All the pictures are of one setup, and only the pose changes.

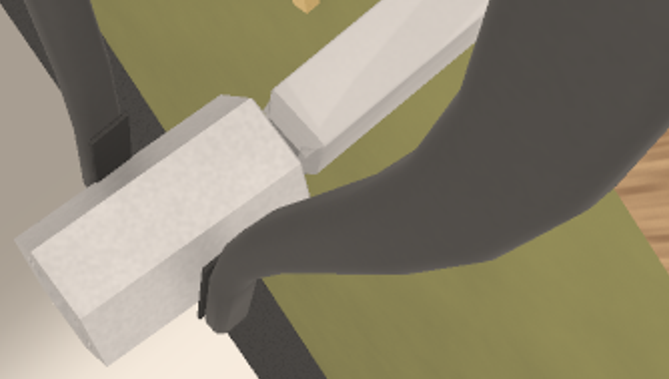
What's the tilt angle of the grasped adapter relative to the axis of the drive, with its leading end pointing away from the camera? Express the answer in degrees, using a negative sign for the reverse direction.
-1
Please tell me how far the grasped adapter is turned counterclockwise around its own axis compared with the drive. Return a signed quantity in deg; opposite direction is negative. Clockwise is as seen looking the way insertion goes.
28
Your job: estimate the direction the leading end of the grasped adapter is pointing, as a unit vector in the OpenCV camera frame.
[0.81, -0.58, 0.08]

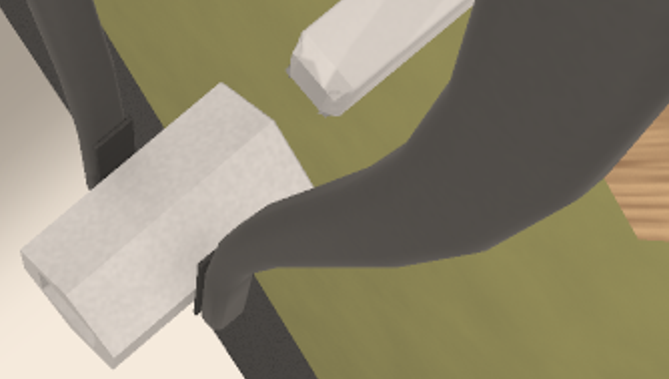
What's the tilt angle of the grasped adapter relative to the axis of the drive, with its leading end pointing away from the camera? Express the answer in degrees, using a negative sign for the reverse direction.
0
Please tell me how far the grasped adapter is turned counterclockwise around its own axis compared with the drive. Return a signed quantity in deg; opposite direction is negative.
1
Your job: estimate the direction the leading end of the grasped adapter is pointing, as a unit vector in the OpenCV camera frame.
[0.75, -0.65, 0.09]

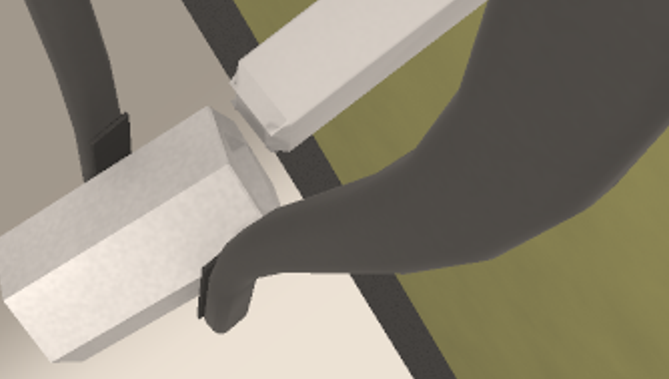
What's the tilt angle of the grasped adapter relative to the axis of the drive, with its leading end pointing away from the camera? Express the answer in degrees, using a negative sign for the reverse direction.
-21
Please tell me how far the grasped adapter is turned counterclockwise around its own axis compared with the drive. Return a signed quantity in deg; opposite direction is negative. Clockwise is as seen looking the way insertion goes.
0
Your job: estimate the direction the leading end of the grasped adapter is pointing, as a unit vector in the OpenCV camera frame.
[0.83, -0.43, -0.35]

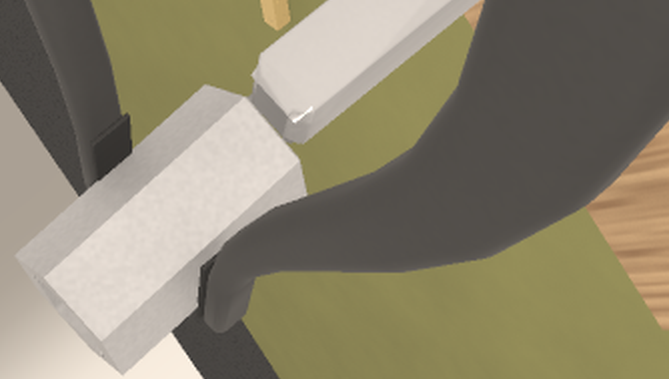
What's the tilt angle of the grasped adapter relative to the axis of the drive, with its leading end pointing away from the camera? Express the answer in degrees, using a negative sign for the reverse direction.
-3
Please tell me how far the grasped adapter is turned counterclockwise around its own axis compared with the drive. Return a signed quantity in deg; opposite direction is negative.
18
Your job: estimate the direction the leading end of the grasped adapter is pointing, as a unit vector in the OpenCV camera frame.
[0.73, -0.68, 0.07]

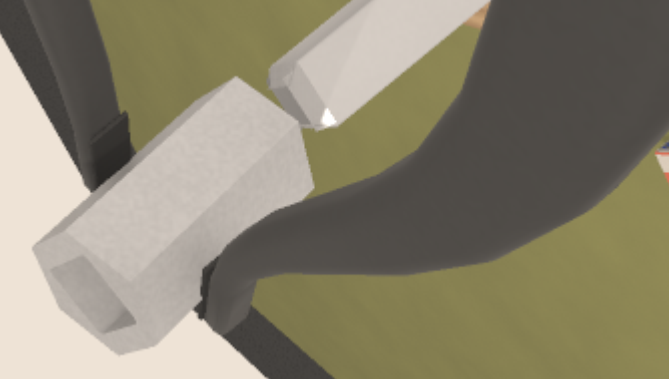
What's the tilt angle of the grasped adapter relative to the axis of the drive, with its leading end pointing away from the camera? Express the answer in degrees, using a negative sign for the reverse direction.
19
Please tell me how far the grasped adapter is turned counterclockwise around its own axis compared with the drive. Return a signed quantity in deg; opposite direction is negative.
4
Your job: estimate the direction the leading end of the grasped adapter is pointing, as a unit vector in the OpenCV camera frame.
[0.64, -0.67, 0.38]

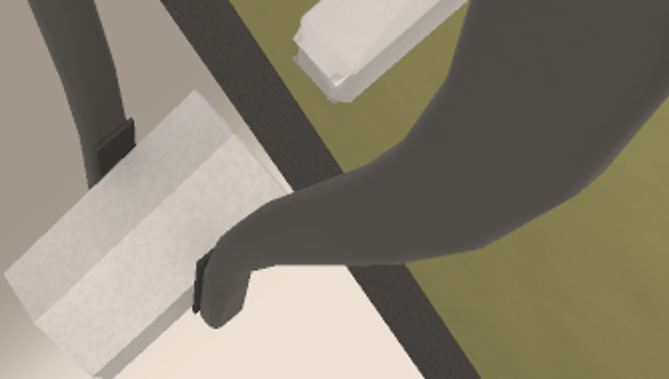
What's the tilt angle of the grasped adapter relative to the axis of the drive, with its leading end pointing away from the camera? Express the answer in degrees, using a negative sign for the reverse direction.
-10
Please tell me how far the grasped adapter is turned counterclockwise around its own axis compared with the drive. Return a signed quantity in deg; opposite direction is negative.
0
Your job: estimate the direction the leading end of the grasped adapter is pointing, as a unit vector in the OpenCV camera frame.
[0.73, -0.65, -0.20]

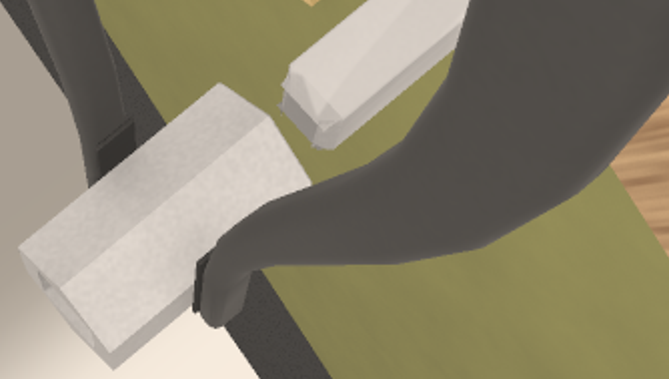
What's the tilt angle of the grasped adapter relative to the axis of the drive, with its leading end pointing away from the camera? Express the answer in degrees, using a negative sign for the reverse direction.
0
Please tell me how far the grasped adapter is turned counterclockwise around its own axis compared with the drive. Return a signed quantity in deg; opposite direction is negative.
0
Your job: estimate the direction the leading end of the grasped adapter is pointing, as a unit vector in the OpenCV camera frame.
[0.76, -0.64, 0.09]

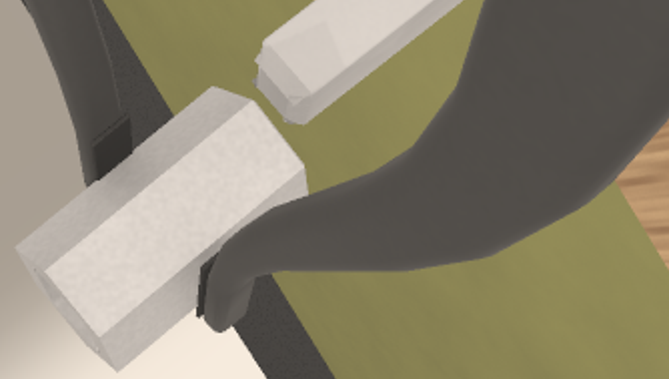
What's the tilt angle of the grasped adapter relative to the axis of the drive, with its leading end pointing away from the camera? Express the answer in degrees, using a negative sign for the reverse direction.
1
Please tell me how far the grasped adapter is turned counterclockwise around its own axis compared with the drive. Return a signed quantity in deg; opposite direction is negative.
17
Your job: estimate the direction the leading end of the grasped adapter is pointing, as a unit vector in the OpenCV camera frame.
[0.76, -0.64, 0.09]
